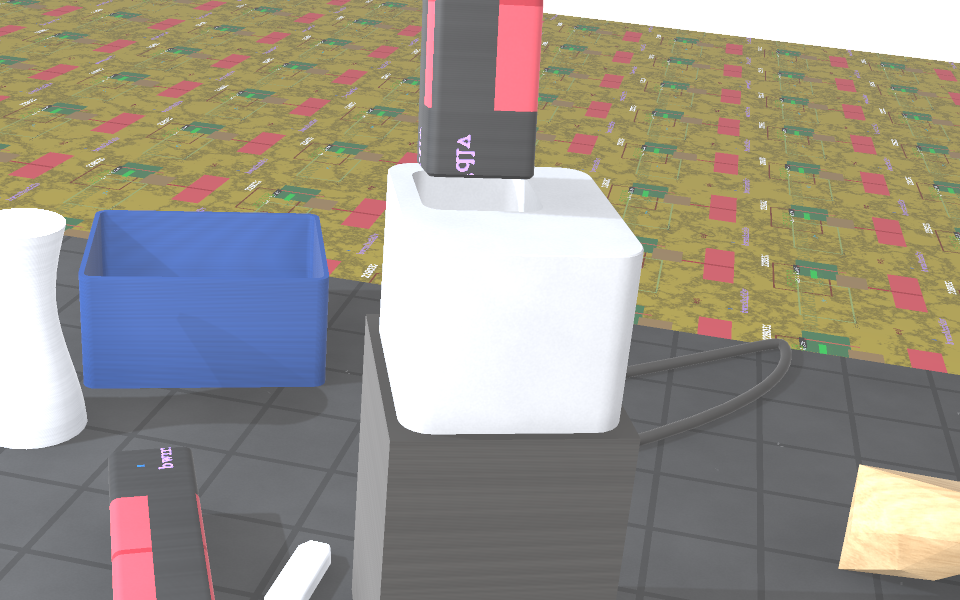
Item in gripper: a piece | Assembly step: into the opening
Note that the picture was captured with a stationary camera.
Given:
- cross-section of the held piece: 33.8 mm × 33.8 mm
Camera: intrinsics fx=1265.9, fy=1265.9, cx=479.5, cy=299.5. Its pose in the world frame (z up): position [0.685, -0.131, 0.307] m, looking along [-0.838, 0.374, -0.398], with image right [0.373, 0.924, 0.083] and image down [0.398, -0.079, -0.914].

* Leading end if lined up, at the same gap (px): (477, 171)

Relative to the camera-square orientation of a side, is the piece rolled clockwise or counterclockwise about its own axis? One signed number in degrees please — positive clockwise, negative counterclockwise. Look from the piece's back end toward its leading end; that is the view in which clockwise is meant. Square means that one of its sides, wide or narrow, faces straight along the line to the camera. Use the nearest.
-9
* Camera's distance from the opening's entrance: 40.9 cm
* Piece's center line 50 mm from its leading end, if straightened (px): (487, 14)

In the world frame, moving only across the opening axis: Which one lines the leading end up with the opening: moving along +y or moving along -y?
+y
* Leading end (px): (473, 171)
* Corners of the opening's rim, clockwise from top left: (410, 170), (523, 173), (546, 212), (423, 209)

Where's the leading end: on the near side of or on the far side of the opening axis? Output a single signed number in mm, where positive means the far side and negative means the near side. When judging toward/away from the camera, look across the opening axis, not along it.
-0.2

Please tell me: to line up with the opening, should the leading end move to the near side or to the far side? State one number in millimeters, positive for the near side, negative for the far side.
-0.2

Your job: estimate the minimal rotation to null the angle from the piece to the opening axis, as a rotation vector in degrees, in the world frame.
[2, 11, 0]
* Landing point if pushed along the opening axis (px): (472, 190)

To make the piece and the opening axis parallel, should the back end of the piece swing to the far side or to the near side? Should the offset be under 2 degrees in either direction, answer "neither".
Near side

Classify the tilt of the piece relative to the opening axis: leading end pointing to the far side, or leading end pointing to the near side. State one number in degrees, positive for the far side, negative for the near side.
-10
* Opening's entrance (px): (476, 190)

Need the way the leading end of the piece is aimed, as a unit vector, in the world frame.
[0.18, -0.04, -0.98]

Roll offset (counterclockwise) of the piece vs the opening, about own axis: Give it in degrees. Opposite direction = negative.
-1
